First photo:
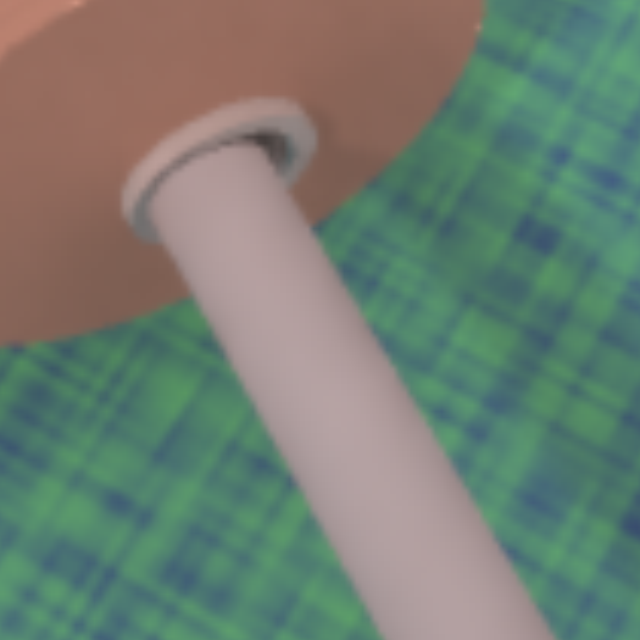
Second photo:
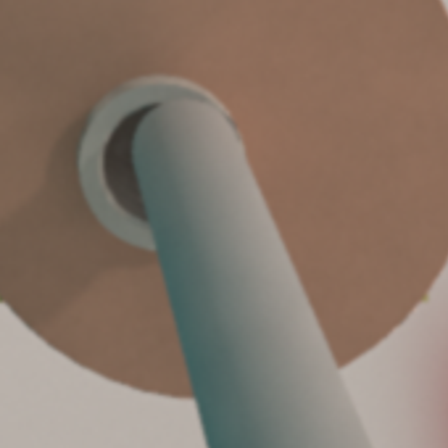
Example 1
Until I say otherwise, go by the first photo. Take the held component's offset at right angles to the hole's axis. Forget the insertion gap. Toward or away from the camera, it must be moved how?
Away from the camera
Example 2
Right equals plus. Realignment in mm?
2 mm
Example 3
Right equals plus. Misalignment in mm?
-2 mm
